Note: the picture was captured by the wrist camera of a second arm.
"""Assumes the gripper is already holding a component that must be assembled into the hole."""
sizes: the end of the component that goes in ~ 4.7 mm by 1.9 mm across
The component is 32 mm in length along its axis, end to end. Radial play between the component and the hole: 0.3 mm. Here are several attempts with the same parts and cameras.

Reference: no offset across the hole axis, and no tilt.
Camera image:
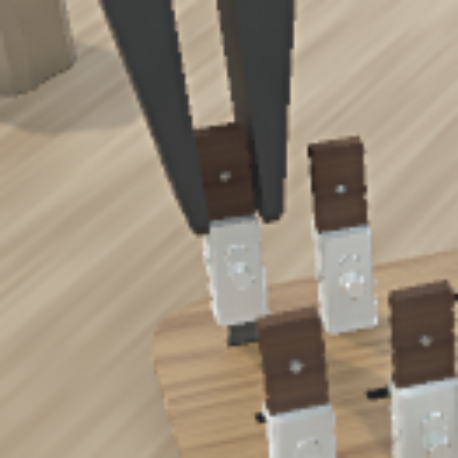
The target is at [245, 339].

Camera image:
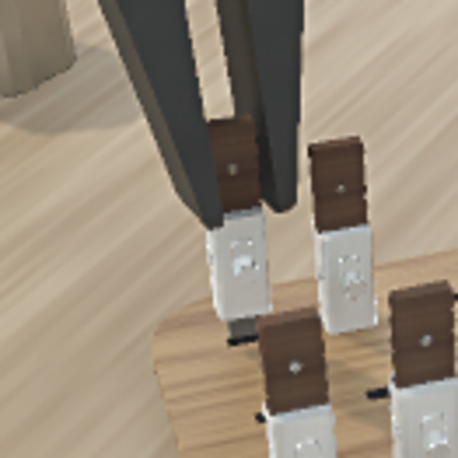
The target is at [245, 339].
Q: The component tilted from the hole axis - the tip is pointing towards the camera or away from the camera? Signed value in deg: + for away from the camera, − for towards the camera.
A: 1
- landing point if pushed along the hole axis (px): [246, 344]
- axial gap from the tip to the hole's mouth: 2.0 mm

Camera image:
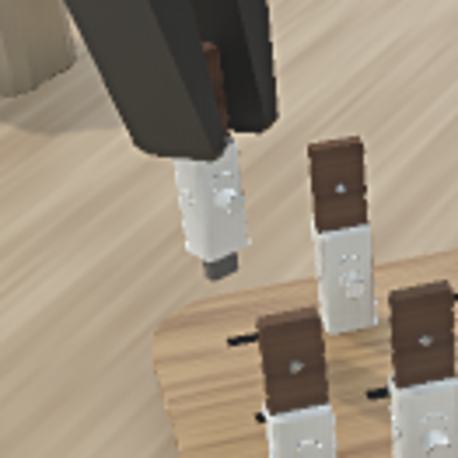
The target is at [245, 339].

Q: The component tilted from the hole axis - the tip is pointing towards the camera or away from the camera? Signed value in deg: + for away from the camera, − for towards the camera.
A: 0
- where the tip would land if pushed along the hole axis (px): [230, 329]
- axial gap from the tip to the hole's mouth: 9.3 mm

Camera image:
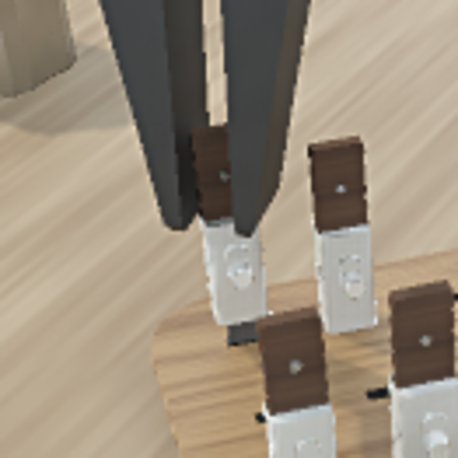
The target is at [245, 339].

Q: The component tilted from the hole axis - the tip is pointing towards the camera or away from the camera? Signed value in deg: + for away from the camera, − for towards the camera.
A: 0
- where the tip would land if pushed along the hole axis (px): [244, 338]
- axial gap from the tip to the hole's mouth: 0.2 mm

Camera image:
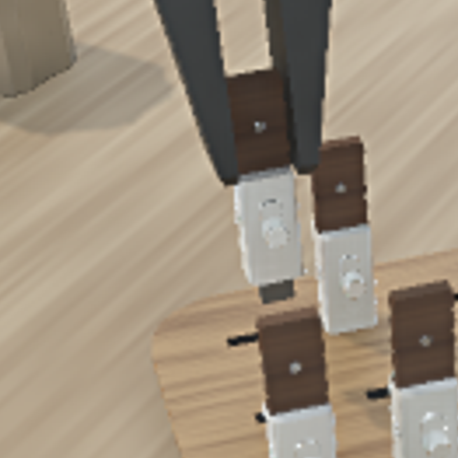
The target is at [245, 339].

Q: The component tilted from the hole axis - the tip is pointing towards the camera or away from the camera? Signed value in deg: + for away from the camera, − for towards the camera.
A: 2
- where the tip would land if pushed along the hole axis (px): [284, 357]
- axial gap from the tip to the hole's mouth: 9.9 mm

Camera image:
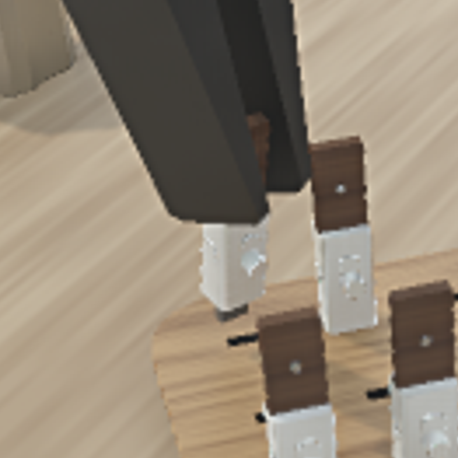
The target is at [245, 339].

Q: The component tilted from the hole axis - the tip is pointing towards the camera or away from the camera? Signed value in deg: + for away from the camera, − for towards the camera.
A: 12
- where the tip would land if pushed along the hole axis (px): [234, 338]
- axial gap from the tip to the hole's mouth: 4.0 mm

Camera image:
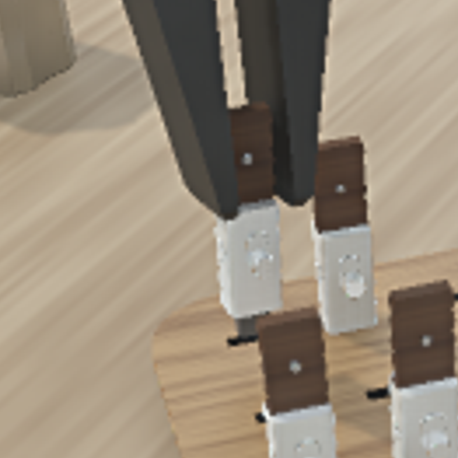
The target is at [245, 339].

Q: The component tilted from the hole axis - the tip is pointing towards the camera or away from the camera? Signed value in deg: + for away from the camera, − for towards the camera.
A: -1
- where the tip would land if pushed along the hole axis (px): [257, 360]
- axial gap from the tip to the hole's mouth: 4.8 mm
